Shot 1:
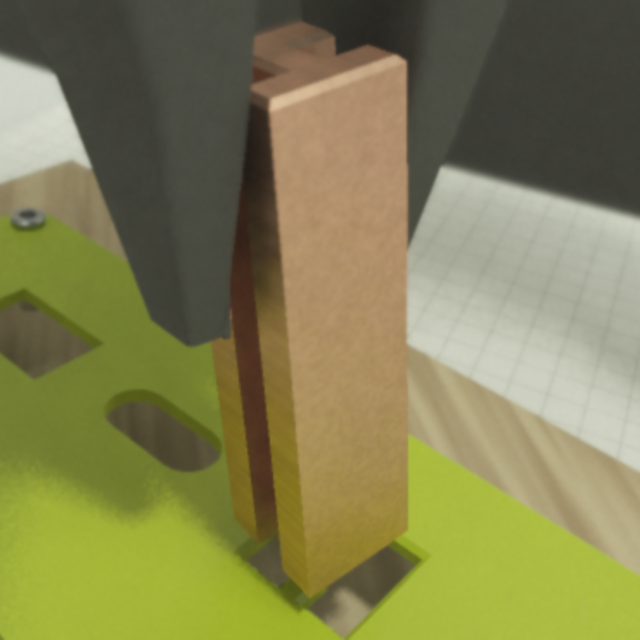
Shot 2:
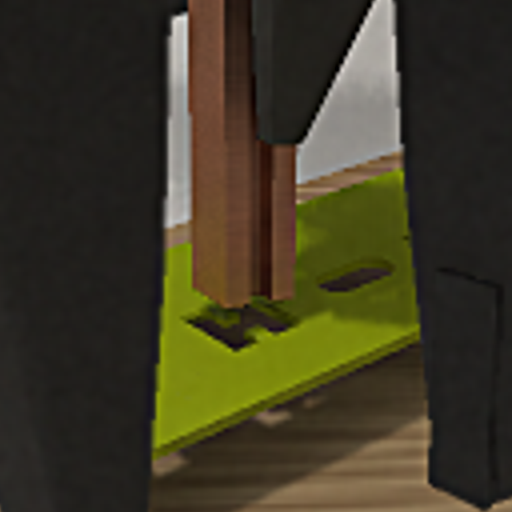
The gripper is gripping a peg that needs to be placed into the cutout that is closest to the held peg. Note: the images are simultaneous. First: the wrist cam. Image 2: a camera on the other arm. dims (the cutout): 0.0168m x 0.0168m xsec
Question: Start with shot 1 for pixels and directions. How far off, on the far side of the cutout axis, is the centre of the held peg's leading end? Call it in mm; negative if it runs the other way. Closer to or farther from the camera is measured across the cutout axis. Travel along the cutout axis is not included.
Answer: -1
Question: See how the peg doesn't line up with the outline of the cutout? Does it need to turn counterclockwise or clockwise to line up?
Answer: counterclockwise
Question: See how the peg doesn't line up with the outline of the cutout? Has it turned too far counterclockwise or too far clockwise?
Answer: clockwise
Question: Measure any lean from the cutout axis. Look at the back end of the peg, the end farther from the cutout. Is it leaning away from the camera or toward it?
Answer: Toward it
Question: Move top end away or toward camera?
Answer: away
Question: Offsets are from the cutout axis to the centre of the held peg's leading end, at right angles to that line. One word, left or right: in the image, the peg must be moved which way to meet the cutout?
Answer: right
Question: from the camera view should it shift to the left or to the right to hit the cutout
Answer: to the right
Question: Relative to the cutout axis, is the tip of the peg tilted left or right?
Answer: Right
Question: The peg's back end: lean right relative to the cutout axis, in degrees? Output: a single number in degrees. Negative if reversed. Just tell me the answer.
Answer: -9
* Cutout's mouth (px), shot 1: (333, 553)
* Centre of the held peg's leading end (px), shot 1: (320, 528)
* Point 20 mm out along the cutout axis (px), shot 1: (353, 436)
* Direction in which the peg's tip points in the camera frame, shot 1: [0.07, 0.86, 0.50]
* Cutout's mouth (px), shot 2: (241, 319)
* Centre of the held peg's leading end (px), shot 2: (242, 295)
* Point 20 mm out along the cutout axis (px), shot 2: (240, 230)
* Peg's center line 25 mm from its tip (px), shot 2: (242, 173)
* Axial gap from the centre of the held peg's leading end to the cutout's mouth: 5 mm
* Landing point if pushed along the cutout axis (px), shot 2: (242, 314)
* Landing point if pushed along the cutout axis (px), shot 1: (316, 553)
